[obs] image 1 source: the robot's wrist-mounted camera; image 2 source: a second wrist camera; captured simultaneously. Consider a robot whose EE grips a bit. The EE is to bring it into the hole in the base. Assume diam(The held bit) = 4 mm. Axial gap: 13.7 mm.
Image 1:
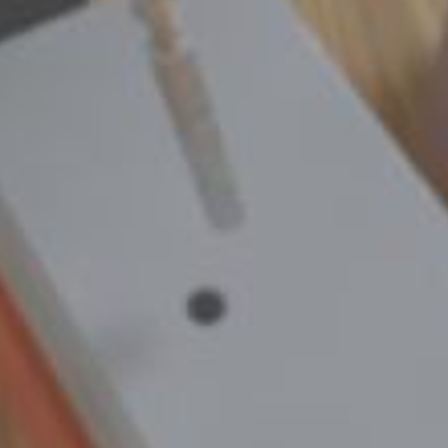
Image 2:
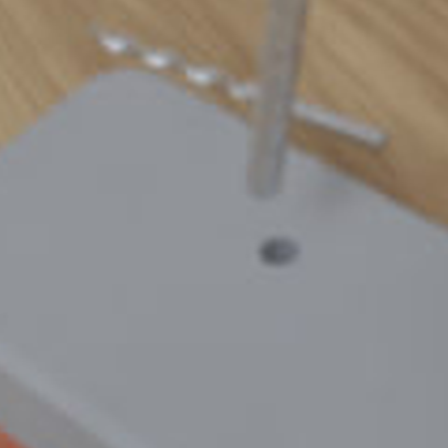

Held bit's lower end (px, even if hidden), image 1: (227, 217)
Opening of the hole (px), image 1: (205, 305)
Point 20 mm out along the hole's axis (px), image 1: (208, 206)
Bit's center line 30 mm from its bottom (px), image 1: (165, 37)
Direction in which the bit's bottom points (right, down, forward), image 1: [0.23, 0.50, 0.84]
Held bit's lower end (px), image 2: (261, 189)
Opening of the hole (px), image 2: (280, 248)
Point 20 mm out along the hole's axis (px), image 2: (266, 125)
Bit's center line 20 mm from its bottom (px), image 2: (283, 39)
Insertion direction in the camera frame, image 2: [0.04, 0.70, 0.71]
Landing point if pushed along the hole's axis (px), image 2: (271, 270)
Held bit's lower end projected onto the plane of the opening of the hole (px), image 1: (224, 283)
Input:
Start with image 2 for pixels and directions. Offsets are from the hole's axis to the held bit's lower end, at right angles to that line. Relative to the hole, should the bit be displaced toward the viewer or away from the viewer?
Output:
Away from the viewer
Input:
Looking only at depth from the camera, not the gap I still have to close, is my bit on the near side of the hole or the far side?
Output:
It's on the near side.
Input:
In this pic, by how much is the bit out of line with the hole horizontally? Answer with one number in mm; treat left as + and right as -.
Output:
+1.3 mm
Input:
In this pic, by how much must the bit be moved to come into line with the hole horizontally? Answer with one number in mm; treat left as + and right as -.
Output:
-1.3 mm
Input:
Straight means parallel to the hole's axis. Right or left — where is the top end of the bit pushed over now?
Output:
It is pushed over to the right.
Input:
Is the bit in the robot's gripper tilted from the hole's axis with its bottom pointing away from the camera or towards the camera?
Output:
Towards
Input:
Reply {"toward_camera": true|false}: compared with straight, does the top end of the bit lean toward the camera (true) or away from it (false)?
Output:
{"toward_camera": false}
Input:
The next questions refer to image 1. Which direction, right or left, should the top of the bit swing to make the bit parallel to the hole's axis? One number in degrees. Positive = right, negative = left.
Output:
12
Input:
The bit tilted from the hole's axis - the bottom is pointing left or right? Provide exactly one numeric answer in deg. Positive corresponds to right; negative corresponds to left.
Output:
12
